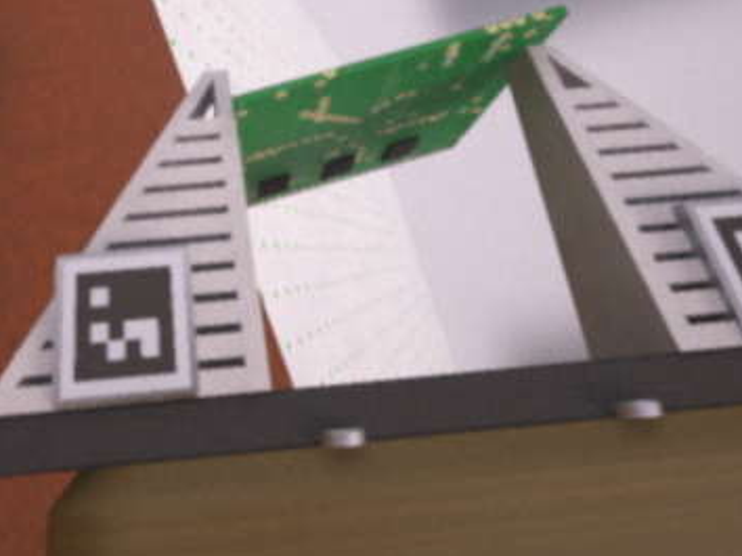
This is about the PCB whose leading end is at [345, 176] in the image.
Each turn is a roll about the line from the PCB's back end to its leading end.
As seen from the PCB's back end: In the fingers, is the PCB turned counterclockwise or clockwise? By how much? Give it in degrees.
11° counterclockwise
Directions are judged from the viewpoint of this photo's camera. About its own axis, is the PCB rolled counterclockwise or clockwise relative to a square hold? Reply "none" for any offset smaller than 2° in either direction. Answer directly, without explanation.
counterclockwise
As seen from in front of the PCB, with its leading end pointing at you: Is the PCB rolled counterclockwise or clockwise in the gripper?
clockwise
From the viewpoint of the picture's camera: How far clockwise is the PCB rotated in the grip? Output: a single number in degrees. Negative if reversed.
-11
